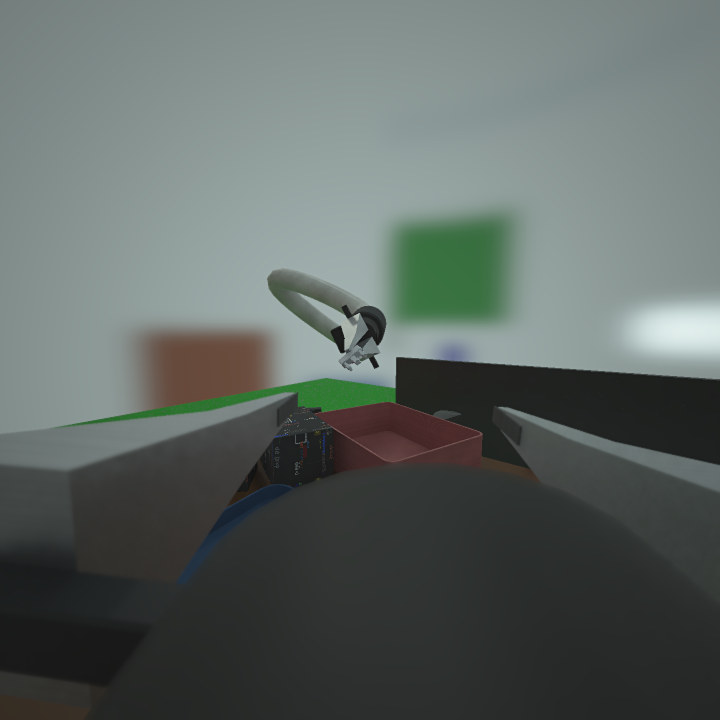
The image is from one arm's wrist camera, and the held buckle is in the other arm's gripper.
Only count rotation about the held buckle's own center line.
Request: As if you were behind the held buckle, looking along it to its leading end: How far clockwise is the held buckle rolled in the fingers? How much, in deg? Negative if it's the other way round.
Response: 11
